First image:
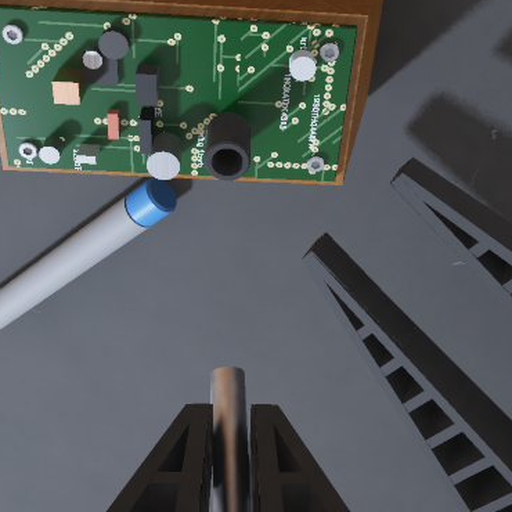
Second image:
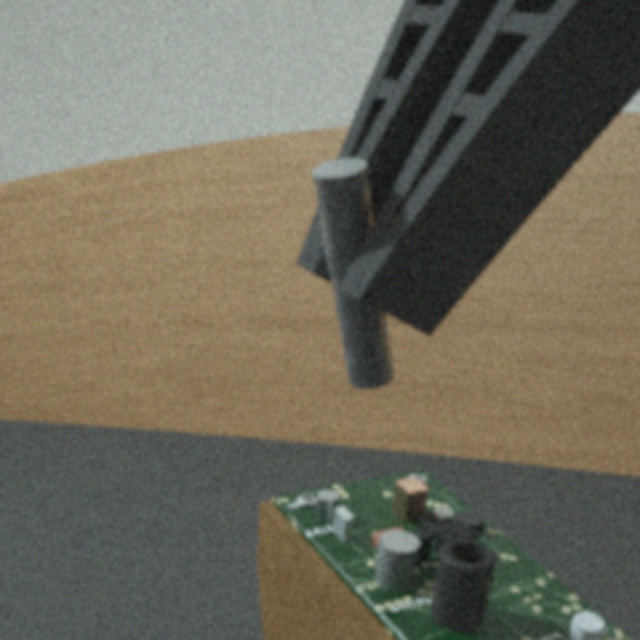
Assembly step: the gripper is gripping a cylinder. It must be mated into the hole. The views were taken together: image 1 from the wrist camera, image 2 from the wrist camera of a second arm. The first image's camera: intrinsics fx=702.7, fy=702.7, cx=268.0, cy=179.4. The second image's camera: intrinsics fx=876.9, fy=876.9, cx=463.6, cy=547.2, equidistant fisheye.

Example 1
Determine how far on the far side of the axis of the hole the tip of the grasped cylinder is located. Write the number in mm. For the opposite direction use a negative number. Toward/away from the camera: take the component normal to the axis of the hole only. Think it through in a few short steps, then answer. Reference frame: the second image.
The second image: tip at (371, 376), hole at (469, 552)
The first image: tip at (227, 373), hole at (227, 162)
Let g be the gap along the axis, d the offset away from the second image's camera, and s the offset to the right in the second image
s ≈ -19.2 mm
In the second image it looks 21.5 mm out along the axis: 0.85 g + 0.52 d + 0.04 s = 21.5
In the first image it looks 40.8 mm out along the axis: 0.52 g - 0.51 d - 0.68 s = 40.8
Solving: g = 36.6 mm, d = -17.1 mm
Final answer: -17.1

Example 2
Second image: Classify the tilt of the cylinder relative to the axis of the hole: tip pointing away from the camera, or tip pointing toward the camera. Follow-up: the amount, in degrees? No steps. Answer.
away, 15°

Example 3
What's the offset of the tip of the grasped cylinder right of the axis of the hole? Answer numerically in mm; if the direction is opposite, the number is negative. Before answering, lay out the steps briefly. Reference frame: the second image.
Tip at (371, 376), hole at (469, 552)
Gap along the axis ≈ 36.4 mm
Pushed straight in, it lands at (347, 590)
Its miss has a component of 114.6 px left
Scale that way ≈ 5.98 px/mm
Offset = 114.6 / 5.98 = 19.2 mm
Final answer: -19.2

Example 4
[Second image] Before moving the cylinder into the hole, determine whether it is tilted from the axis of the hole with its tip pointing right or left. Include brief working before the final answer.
Tip at (371, 376)
30 mm back along its center line: (340, 175)
If it were straight, that would be at (400, 162)
The difference has a component of 51.0 px left
At about 8.0 px/mm, that's 51.0 / 8.0 = 6.4 mm
Its back end leans asin(6.4 / 30) = 12° that way, so its tip points right
Final answer: right
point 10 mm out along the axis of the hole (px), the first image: (226, 187)
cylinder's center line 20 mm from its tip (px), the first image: (231, 482)
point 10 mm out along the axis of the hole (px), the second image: (478, 503)
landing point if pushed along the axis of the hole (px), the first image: (231, 254)
